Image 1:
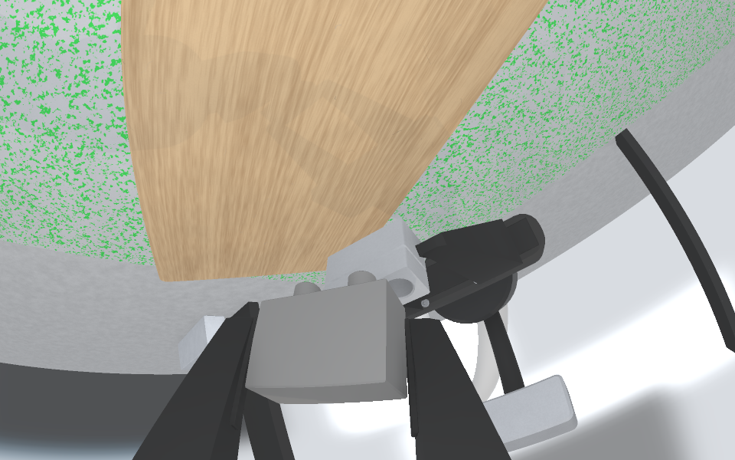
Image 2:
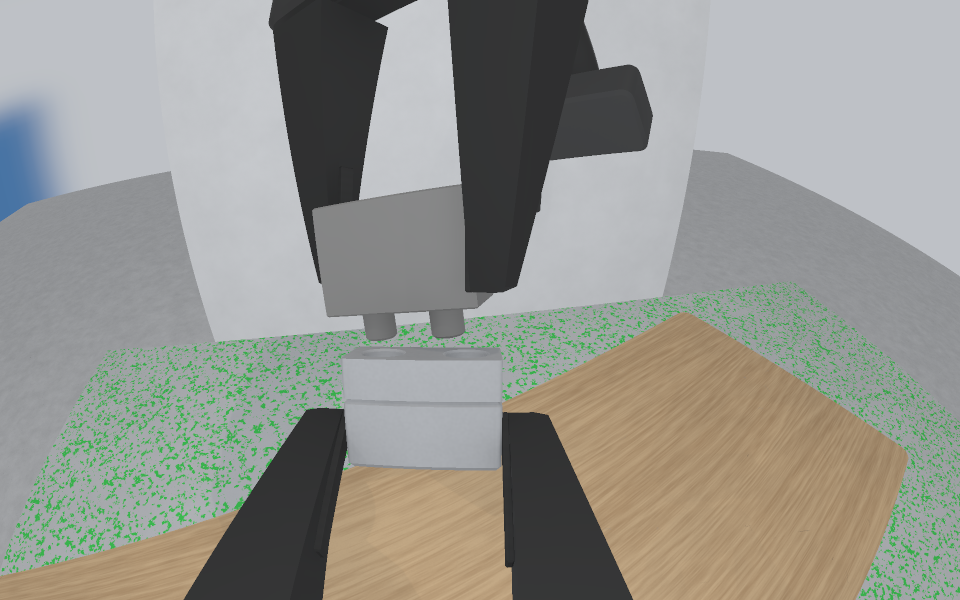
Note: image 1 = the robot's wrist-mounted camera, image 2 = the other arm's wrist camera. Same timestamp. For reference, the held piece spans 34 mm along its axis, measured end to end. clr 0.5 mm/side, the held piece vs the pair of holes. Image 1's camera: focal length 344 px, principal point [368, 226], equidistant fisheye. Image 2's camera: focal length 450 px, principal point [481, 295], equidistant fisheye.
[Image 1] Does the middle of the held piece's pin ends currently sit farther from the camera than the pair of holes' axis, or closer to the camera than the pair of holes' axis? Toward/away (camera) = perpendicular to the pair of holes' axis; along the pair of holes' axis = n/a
closer

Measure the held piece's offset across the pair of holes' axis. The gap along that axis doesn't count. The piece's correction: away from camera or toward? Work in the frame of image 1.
Away from the camera.

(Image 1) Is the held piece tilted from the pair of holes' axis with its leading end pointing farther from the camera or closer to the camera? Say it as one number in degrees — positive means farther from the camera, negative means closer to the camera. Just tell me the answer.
-8

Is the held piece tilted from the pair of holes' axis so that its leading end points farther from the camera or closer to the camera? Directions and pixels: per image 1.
closer

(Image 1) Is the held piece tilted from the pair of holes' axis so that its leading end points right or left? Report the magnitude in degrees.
right, 1 degree

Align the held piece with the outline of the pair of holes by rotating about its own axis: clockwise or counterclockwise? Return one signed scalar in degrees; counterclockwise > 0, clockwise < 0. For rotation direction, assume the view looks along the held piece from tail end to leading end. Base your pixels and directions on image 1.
14

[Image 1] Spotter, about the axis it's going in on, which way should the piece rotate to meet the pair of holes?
Counterclockwise

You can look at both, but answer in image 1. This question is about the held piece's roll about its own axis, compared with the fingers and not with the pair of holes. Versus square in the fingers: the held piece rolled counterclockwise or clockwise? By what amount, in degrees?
counterclockwise, 21 degrees

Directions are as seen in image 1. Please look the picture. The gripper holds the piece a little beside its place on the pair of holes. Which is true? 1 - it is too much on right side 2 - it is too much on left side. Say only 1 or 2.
2
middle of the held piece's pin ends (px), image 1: [334, 283]
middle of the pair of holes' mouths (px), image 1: [374, 300]
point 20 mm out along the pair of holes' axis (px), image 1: [375, 355]
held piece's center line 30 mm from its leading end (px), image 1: [324, 381]
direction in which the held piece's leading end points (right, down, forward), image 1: [0.03, -0.73, 0.68]
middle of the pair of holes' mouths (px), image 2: [424, 353]
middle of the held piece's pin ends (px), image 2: [414, 336]
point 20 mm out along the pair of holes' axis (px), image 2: [423, 258]
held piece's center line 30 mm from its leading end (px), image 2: [398, 213]
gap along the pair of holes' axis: 1.4 mm
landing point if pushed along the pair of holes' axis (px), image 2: [414, 341]
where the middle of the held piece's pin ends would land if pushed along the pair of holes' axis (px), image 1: [334, 279]
